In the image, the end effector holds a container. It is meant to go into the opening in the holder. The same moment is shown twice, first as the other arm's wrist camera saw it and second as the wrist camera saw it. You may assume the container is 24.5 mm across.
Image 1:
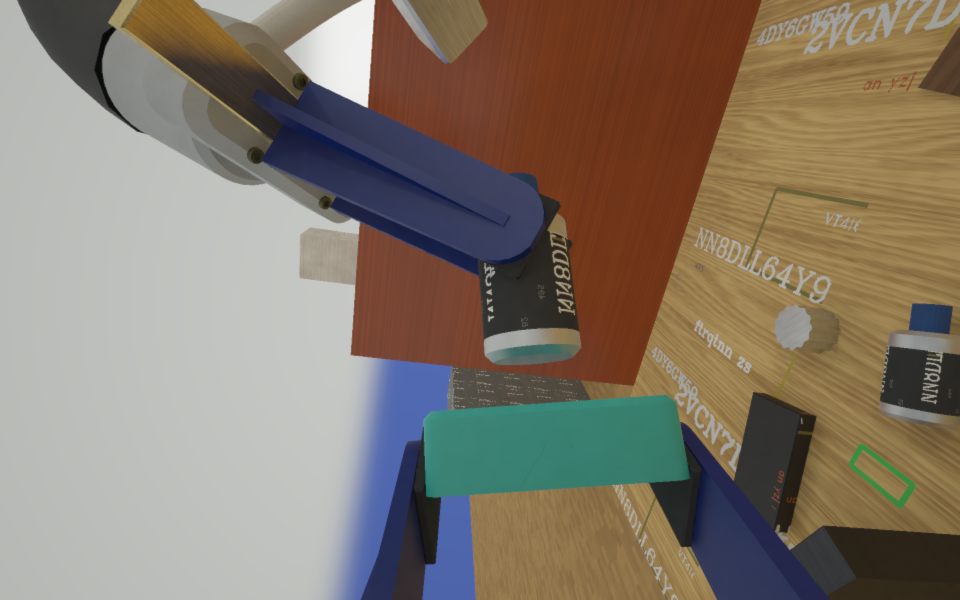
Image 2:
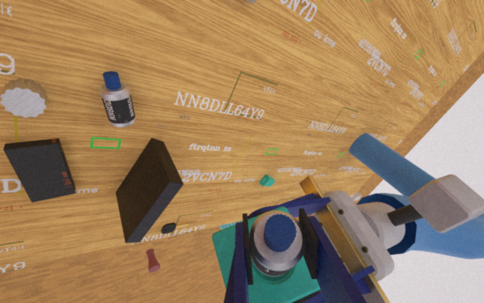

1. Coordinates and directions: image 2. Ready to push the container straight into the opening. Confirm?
Yes. It's lined up and straight, so guide it straight in.
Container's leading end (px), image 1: (533, 359)
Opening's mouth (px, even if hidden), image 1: (536, 405)
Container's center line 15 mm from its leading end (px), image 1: (527, 303)
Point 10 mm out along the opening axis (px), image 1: (532, 365)
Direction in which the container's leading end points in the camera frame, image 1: [0.07, 0.96, -0.25]
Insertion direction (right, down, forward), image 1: [0.07, 0.96, -0.25]
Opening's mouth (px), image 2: (271, 256)
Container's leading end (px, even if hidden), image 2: (272, 252)
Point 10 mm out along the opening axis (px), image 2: (272, 253)
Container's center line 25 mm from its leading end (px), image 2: (275, 243)
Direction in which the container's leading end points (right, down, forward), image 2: [0.05, 0.55, 0.83]
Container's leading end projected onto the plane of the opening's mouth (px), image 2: (271, 255)
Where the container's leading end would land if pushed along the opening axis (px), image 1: (537, 405)
